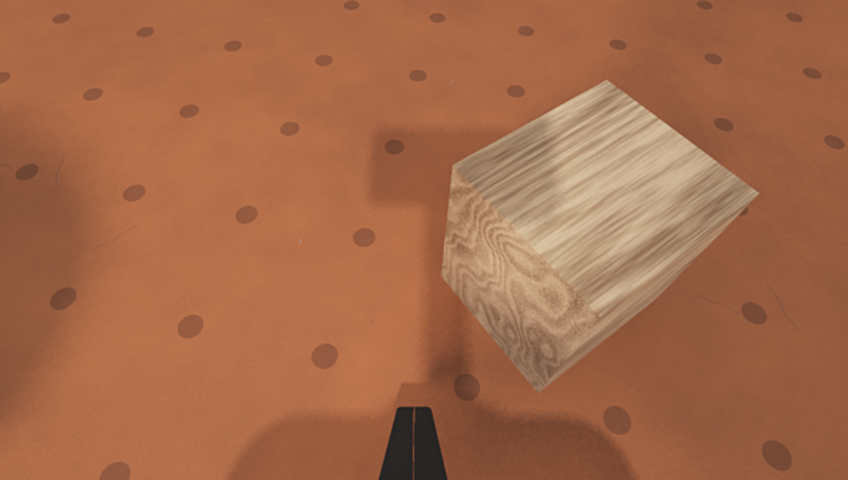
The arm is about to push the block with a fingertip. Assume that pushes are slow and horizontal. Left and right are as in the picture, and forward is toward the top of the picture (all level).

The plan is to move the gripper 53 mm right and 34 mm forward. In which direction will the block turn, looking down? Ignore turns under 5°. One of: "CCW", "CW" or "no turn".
CCW
